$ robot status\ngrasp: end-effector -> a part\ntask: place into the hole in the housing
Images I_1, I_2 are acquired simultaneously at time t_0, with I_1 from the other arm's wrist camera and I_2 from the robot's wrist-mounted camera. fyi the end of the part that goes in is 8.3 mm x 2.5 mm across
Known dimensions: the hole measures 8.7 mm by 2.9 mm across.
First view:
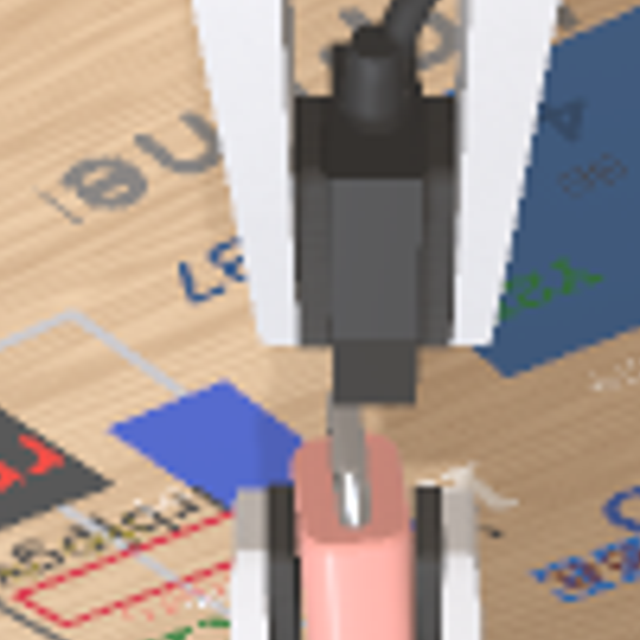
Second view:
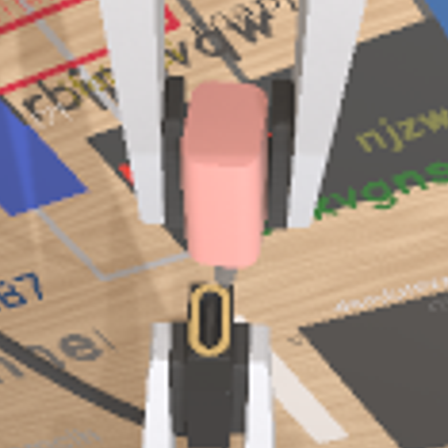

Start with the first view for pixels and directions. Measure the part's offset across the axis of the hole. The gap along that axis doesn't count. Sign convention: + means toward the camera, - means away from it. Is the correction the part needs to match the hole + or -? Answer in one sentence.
The correction is +.

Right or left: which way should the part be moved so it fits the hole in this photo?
right

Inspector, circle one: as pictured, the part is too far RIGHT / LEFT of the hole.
Left

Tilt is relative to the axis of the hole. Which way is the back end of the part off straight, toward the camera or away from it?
Toward the camera, by 5.5°.

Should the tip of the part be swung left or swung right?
It should be swung right.

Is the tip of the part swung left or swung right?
It's swung left.

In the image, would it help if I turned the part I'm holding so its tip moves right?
Yes
